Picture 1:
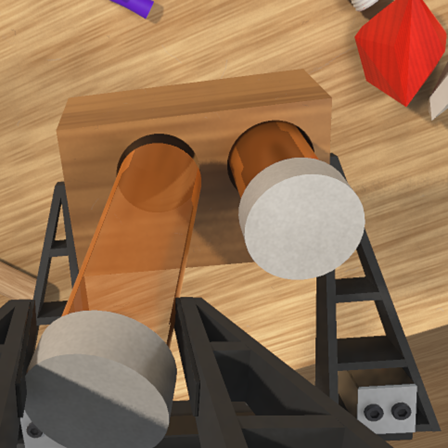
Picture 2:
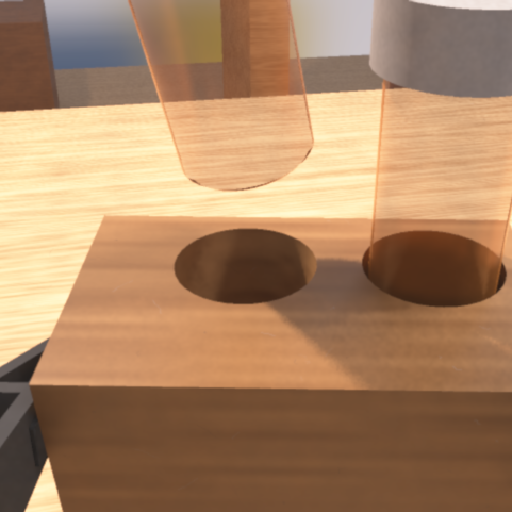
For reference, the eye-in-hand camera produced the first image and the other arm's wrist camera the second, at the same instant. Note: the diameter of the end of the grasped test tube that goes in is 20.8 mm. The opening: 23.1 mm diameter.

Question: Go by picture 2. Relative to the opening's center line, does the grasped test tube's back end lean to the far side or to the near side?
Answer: Near side
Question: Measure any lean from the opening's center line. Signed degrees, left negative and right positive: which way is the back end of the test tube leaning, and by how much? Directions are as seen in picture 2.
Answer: -11°
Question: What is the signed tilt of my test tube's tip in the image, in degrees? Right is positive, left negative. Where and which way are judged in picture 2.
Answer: 11°
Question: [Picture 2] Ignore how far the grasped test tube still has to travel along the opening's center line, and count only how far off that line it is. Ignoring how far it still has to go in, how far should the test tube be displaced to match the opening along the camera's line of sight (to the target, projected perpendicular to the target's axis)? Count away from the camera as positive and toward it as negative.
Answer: -5 mm
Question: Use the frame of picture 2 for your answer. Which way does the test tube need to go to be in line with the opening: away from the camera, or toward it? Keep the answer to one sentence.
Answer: It needs to go toward the camera.
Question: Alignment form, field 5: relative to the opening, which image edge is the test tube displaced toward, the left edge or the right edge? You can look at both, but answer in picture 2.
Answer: Right edge
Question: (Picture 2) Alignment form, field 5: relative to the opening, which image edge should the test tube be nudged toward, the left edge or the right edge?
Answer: Left edge
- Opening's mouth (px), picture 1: [157, 174]
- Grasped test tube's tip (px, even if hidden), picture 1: [160, 179]
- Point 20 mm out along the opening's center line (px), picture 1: [159, 202]
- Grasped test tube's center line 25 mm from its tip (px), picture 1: [144, 234]
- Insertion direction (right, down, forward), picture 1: [0.09, -0.49, 0.87]
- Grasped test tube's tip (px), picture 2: [248, 155]
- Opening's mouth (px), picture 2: [245, 263]
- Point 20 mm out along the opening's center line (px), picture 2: [241, 147]
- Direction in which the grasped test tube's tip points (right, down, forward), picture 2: [0.17, 0.71, 0.68]
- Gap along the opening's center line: 17 mm
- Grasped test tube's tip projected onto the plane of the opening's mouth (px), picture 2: [251, 248]
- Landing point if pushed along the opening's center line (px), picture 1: [158, 157]
